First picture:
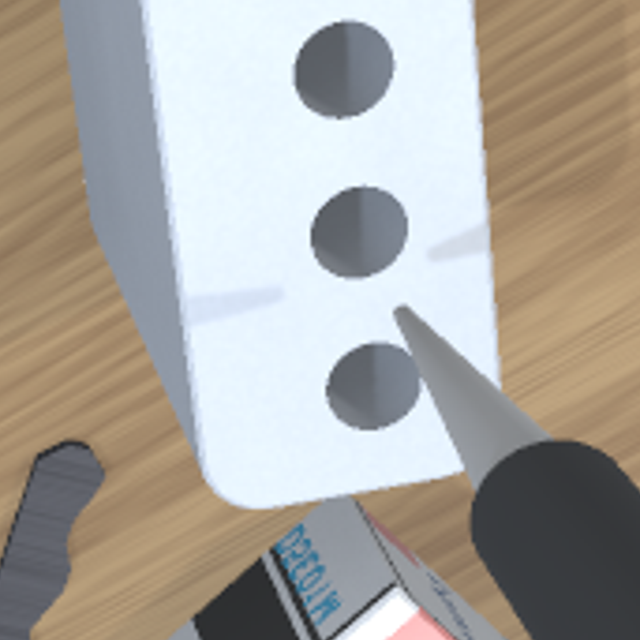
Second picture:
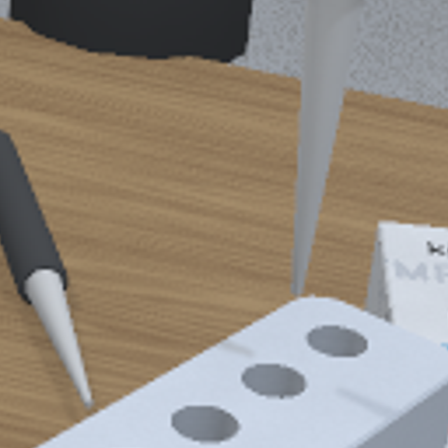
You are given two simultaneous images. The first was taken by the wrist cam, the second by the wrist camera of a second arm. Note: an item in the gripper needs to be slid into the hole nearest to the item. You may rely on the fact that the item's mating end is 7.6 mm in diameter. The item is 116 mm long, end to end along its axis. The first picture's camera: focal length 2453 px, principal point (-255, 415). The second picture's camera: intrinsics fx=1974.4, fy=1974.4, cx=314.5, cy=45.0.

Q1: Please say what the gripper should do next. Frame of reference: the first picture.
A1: Swing the item's back end 3 degrees right and 5 degrees toward the bottom of the picture, pivoting on its leading end. Shift the item 1 mm left and 3 mm toward the top of the picture. Then push it straight in.
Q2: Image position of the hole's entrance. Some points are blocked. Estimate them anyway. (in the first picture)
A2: (359, 232)
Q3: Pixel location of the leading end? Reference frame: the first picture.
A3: (402, 313)
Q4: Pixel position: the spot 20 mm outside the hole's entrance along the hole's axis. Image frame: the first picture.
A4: (419, 313)
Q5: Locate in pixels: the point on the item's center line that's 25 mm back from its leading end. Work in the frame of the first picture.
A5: (471, 407)
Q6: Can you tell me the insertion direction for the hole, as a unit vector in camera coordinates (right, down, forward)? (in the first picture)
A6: [-0.02, -0.40, 0.92]
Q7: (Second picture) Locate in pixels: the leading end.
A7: (296, 292)
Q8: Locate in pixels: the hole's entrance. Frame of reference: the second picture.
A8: (274, 380)
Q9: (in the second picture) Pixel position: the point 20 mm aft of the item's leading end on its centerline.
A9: (313, 162)
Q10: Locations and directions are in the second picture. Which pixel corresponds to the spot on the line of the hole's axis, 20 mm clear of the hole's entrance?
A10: (292, 247)
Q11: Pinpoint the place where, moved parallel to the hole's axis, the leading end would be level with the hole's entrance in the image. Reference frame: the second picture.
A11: (285, 371)
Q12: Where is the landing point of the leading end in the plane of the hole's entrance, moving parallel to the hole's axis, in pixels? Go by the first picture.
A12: (366, 264)
